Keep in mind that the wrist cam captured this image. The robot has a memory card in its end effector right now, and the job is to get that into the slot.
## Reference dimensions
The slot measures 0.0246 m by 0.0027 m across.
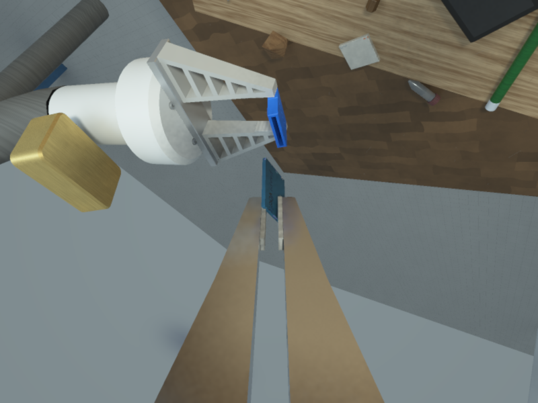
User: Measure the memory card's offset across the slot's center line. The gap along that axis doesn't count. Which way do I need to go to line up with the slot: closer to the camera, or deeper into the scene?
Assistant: Closer to the camera.

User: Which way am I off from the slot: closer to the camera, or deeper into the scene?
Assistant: Deeper into the scene.

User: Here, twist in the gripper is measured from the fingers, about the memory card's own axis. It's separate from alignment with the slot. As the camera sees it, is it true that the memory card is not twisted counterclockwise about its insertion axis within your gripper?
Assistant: No

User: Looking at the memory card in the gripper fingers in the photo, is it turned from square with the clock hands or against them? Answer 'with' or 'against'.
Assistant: against

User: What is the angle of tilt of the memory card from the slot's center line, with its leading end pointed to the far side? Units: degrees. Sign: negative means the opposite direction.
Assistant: 0

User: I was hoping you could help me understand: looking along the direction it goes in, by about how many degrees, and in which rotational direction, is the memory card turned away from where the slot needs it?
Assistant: 14° counterclockwise

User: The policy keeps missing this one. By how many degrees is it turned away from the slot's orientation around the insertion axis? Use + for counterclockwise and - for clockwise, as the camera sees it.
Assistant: 14°
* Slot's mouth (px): (277, 132)
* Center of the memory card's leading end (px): (274, 169)
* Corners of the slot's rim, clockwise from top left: (271, 117), (275, 116), (283, 145), (279, 146)
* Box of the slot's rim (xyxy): [271, 116, 283, 146]
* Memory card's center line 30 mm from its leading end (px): (274, 213)
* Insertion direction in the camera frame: [0.01, -0.84, 0.54]
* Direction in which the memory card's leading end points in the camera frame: [0.01, -0.84, 0.54]

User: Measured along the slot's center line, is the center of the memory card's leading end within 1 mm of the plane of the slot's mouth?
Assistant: No
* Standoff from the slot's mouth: 2.44 cm
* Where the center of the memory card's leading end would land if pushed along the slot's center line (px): (273, 139)
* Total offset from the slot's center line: 0.65 cm
